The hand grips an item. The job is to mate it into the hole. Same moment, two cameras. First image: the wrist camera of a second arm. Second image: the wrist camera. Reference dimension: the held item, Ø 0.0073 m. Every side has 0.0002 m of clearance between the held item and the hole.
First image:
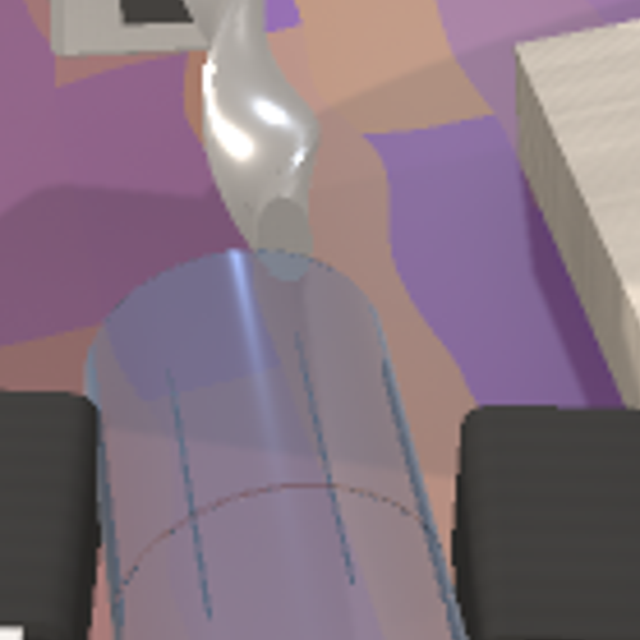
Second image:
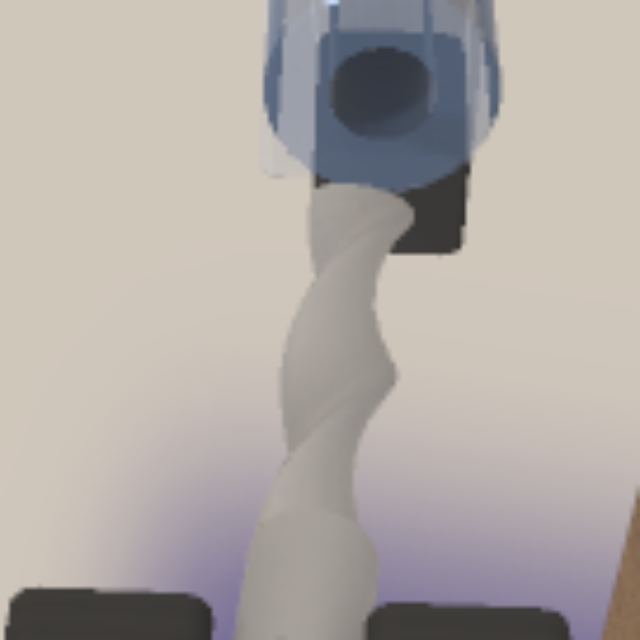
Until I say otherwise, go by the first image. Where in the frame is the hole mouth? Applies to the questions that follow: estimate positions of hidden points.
[235, 361]
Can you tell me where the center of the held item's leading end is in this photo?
[284, 239]
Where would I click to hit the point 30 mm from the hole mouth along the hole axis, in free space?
[174, 43]
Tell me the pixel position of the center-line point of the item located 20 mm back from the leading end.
[238, 21]
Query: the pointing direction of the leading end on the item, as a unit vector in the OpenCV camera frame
[0.17, 0.55, -0.82]
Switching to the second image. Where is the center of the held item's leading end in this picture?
[362, 205]
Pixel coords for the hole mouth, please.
[382, 93]
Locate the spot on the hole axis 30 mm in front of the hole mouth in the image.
[385, 346]
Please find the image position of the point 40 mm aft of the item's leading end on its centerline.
[307, 604]
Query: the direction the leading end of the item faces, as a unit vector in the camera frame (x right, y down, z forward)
[0.10, -0.45, 0.89]
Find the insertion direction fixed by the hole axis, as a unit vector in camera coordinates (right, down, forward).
[0.03, -0.46, 0.89]
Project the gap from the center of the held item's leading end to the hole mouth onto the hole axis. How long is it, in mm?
8.3 mm
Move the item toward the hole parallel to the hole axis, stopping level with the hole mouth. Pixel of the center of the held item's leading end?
[362, 142]
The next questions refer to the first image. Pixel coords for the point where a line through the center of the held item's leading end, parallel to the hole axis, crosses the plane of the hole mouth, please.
[307, 338]
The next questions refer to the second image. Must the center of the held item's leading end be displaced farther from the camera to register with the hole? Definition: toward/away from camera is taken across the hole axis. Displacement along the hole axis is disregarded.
No
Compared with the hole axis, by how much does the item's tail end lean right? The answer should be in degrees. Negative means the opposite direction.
-4
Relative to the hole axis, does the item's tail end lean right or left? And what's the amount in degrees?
Left, 4 deg
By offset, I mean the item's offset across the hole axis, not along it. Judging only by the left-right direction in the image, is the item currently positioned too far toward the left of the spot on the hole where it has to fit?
Yes
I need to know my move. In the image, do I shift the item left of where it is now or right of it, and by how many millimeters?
Right of it, 1.4 mm
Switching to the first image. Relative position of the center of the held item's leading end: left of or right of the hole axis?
Right
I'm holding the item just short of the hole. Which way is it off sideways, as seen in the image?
Right.
